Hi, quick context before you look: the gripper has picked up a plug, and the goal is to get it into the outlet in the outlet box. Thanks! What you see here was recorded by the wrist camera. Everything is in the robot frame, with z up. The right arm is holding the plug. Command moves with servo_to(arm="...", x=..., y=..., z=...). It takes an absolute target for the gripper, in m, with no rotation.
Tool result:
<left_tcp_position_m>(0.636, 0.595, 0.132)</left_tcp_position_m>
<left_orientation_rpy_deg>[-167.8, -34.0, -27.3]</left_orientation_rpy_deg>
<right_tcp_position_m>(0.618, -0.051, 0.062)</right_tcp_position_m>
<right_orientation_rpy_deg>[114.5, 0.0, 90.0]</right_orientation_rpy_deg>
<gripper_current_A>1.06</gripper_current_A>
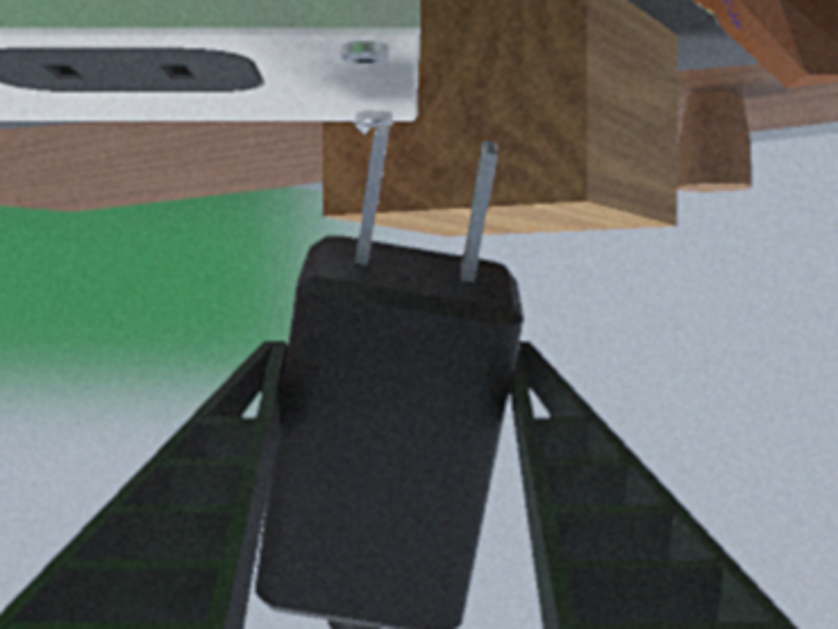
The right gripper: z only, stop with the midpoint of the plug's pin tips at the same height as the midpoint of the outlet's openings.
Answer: servo_to(arm="right", x=0.618, y=-0.051, z=0.056)

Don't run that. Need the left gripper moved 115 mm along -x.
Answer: servo_to(arm="left", x=0.521, y=0.595, z=0.132)
